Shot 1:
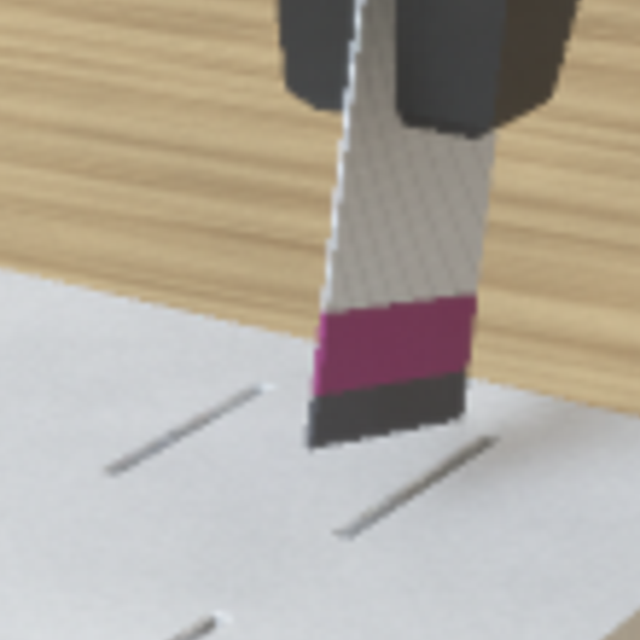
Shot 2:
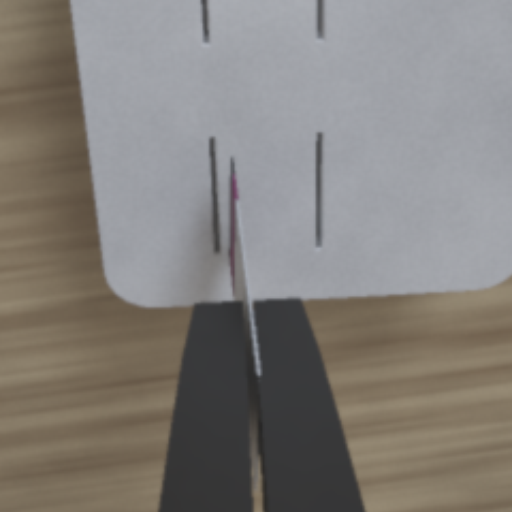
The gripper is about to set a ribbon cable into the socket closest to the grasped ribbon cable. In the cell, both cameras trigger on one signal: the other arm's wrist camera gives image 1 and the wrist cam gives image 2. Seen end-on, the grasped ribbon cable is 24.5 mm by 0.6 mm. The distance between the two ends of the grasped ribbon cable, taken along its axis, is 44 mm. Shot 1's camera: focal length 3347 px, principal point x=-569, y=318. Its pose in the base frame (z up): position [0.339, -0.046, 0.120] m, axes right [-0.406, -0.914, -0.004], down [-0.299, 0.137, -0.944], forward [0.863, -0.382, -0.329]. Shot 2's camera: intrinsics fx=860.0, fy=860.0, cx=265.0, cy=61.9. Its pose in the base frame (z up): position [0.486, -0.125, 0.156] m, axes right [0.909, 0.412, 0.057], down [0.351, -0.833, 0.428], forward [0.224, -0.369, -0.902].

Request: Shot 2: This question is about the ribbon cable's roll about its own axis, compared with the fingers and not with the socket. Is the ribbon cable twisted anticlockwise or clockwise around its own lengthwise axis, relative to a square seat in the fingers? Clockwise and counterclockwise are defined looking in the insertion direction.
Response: Clockwise
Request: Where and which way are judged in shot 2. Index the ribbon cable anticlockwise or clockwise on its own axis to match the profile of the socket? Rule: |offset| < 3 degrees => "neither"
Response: neither
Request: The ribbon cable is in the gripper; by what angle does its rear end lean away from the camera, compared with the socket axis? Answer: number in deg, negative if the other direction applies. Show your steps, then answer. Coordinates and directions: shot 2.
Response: If it were straight, the ribbon cable would be seen about 35° from end-on
It's seen about 46° from end-on
Its rear end leans 46 - 35 = 11° further from the camera, so its leading end points nearer to the camera
Answer: 11
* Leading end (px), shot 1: x=386, y=434
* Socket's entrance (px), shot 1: x=418, y=485
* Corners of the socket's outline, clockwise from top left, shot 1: x=336, y=533, x=482, y=437, x=494, y=440, x=348, y=537
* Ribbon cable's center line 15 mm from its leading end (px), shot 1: x=410, y=235
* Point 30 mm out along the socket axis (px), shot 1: x=457, y=95
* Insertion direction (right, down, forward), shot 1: [0.00, 0.94, 0.33]
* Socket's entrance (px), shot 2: x=214, y=198
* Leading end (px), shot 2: x=230, y=208
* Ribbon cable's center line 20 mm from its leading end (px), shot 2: x=241, y=300
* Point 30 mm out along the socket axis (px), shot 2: x=215, y=313
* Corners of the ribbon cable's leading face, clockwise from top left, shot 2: x=230, y=159, x=233, y=159, x=231, y=253, x=228, y=253
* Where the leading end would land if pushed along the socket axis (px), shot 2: x=230, y=197
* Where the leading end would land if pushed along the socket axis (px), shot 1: x=382, y=476
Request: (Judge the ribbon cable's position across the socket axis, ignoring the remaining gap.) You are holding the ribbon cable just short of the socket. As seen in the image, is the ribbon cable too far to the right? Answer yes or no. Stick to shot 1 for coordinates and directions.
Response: No
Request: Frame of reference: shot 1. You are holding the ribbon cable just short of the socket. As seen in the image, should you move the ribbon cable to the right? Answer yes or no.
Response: Yes
